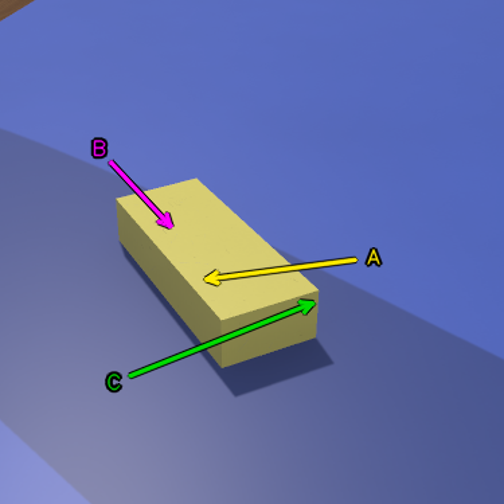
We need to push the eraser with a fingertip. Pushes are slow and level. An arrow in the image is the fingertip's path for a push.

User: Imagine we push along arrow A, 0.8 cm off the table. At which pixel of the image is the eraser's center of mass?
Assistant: (207, 262)

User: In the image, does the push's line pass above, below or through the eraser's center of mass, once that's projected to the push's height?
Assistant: Below it

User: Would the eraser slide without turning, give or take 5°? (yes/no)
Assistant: no
